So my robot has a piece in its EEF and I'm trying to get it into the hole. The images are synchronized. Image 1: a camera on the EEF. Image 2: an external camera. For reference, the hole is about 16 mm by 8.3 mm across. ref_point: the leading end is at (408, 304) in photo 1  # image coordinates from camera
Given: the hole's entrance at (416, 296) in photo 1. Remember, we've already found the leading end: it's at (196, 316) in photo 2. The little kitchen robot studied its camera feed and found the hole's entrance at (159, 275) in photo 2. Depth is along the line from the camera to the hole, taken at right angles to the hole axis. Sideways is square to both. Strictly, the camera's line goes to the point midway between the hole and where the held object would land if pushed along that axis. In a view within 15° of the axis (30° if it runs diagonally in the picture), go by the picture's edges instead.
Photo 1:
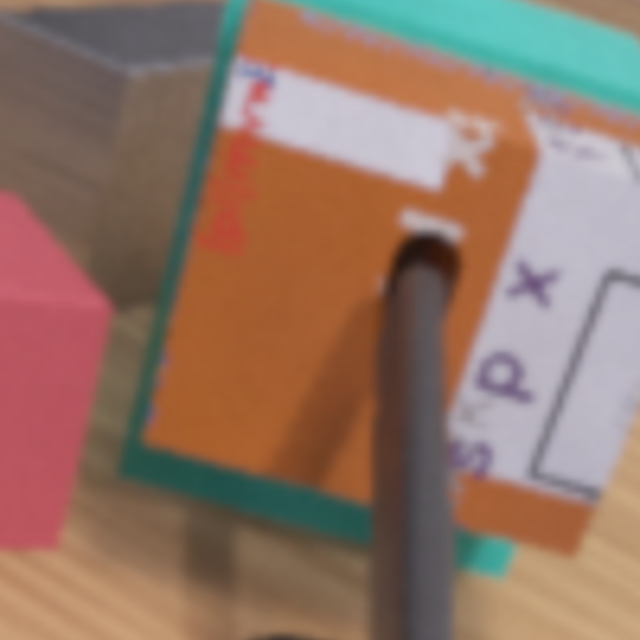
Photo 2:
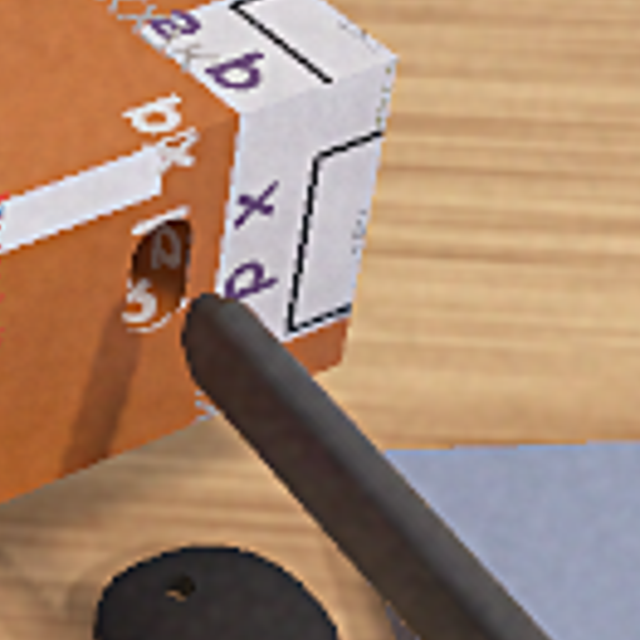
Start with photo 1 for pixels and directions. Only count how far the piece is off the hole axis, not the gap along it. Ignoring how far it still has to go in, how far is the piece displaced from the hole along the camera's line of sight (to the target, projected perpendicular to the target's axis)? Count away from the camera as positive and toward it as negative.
-2 mm
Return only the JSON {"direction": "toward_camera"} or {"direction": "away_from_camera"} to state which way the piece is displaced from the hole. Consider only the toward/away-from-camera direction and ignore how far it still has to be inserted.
{"direction": "toward_camera"}
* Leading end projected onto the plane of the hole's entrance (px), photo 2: (146, 270)
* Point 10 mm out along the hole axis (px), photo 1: (420, 325)
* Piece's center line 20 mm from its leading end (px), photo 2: (312, 447)
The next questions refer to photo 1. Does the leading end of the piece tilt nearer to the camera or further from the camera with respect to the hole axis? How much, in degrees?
8.1° nearer
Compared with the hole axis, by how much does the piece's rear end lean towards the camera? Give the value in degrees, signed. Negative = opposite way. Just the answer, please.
-8.1
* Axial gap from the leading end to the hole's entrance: 9 mm
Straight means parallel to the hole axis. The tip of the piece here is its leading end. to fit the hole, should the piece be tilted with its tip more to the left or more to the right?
left
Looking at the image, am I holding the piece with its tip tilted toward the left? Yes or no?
No
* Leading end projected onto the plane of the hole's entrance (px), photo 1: (405, 279)
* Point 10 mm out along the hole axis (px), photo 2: (214, 327)
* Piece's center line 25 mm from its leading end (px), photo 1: (409, 419)
